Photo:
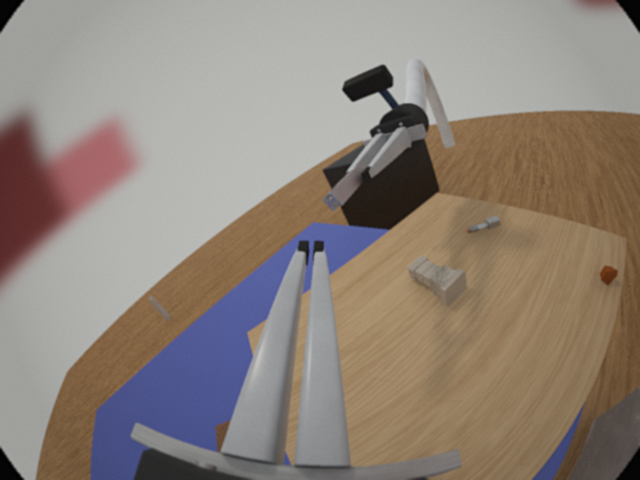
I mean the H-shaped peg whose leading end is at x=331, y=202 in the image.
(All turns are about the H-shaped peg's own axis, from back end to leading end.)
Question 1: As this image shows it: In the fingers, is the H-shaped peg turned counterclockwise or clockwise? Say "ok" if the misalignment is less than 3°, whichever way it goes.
counterclockwise
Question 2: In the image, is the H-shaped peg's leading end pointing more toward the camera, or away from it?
toward
